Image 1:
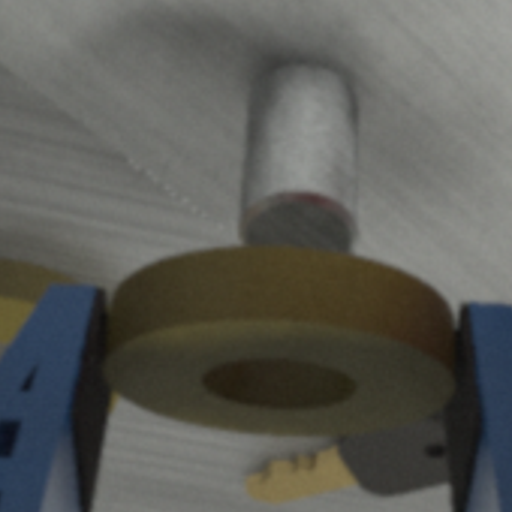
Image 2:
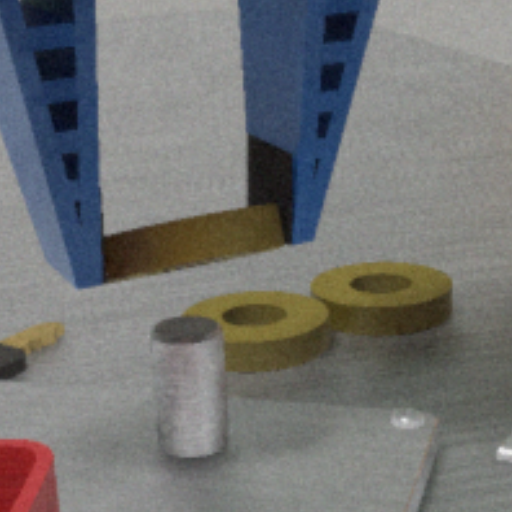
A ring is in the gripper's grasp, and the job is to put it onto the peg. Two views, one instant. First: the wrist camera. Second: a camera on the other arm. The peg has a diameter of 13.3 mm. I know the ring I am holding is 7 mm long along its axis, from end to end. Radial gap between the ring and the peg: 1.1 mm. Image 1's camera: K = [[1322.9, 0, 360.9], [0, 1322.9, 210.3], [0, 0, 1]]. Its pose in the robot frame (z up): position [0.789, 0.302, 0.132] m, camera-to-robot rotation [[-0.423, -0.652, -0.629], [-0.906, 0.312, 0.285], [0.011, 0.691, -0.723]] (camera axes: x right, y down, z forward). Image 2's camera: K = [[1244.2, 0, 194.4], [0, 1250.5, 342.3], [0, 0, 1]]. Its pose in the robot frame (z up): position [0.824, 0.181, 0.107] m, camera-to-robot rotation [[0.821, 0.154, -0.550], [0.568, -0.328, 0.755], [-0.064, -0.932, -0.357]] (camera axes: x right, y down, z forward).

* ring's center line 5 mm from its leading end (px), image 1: (280, 362)
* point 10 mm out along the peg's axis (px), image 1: (296, 309)
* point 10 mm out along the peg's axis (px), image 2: (181, 273)
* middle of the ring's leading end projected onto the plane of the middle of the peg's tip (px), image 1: (286, 240)
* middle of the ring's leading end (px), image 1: (283, 316)
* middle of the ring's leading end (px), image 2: (187, 266)
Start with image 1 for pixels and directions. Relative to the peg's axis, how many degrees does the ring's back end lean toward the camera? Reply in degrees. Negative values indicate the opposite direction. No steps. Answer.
-20
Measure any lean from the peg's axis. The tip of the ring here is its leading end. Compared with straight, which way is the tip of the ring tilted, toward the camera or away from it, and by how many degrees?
Toward the camera, 20°
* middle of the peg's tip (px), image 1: (298, 240)
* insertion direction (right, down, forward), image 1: [-0.01, -0.69, 0.72]
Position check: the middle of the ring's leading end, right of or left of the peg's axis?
left
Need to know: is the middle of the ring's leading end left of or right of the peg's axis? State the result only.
left
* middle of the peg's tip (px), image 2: (185, 326)
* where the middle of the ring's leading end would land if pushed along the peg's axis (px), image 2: (191, 325)
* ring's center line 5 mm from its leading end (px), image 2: (182, 238)
